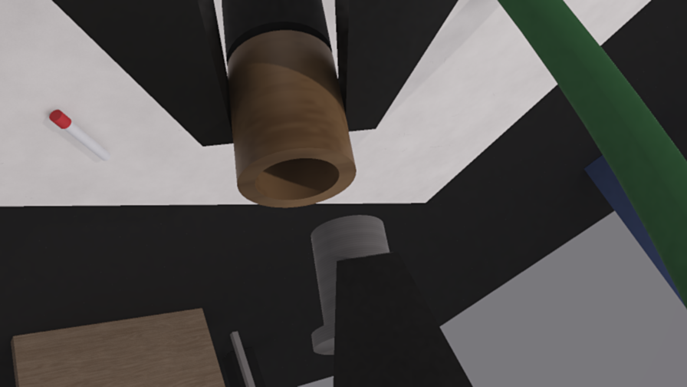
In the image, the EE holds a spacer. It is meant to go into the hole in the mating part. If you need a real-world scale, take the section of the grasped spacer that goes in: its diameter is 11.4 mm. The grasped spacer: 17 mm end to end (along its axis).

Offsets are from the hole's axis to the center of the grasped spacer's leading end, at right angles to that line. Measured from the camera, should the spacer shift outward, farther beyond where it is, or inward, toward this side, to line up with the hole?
Inward
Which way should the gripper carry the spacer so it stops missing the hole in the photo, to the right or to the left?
It should carry it to the left.
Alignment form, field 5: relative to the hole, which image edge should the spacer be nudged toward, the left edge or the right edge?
Left edge
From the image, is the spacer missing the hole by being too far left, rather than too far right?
No
